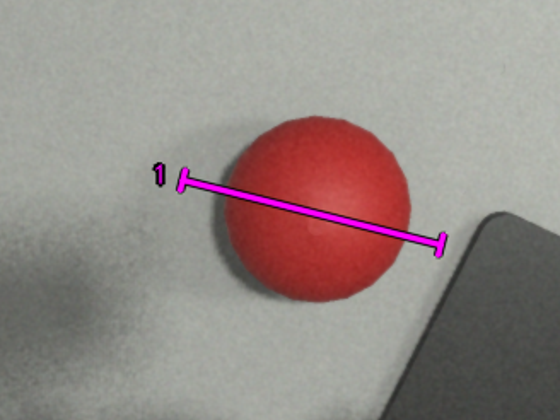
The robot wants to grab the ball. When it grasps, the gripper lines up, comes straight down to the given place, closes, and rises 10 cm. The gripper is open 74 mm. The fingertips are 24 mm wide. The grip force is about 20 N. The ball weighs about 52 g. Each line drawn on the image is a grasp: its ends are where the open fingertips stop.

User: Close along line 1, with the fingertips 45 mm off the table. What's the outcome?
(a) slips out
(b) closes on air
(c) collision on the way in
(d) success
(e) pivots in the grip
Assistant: a
